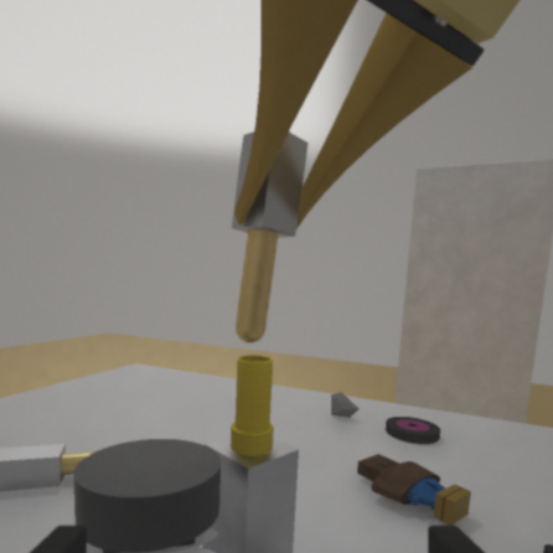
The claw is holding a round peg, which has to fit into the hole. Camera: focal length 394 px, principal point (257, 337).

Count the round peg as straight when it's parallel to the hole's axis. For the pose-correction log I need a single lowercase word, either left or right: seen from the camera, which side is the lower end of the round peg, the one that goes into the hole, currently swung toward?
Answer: left

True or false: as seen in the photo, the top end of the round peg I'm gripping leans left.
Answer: False

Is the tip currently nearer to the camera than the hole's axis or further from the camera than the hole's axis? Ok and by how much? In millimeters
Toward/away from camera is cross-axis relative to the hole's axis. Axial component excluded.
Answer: Unclear from this view: somewhere between 5.0 mm nearer and 8.0 mm further. A closer look or another angle would help.
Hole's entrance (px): (255, 358)
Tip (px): (248, 342)
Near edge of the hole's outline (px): (255, 361)
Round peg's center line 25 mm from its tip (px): (255, 291)
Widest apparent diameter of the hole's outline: 31 px
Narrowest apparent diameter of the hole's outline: 6 px
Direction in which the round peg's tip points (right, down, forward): [-0.13, 0.99, 0.10]
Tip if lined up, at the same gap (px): (255, 342)
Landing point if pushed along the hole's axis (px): (247, 358)
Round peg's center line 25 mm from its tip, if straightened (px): (250, 290)
